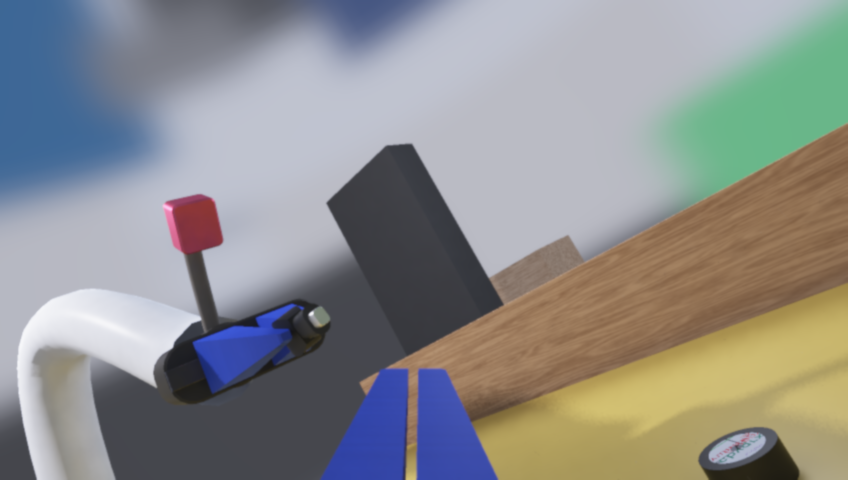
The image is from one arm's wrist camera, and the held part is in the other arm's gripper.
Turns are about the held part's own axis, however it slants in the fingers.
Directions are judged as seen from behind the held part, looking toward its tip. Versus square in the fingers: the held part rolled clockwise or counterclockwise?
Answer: Clockwise
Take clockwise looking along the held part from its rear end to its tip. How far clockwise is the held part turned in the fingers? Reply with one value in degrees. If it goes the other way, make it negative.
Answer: 15
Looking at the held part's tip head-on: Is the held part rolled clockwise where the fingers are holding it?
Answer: No
